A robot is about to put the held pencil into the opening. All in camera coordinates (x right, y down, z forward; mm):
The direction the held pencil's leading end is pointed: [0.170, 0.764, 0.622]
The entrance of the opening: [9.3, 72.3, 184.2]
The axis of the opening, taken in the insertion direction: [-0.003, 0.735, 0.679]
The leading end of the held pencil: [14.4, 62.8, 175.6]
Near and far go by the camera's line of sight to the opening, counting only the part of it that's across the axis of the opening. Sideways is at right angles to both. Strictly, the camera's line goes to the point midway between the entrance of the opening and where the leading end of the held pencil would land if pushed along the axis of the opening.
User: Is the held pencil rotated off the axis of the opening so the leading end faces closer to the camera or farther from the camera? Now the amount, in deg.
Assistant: 2° closer
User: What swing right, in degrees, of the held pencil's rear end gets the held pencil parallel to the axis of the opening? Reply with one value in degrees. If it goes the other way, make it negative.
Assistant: +10
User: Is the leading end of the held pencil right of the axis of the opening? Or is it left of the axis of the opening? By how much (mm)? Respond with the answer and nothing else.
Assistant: 5.0 mm right
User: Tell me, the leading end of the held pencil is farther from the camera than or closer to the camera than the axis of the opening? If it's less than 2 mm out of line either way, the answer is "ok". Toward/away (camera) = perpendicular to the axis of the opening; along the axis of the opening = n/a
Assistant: ok
